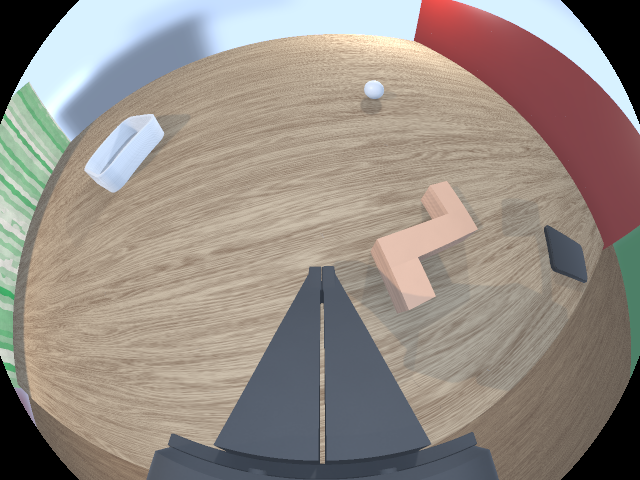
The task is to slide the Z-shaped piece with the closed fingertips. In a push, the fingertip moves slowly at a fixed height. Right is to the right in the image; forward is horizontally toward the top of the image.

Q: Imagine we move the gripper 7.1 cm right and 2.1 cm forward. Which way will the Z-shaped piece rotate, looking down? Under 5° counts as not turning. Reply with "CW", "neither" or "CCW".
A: neither

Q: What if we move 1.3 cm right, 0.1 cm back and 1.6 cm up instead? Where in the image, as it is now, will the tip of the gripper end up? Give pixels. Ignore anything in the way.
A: (341, 268)

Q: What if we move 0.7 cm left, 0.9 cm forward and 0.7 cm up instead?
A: (312, 258)

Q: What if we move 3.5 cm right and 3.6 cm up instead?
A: (381, 255)

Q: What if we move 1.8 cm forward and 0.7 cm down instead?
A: (321, 253)

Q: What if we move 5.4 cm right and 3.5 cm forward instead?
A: (387, 230)

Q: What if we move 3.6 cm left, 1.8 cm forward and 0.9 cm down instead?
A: (276, 254)
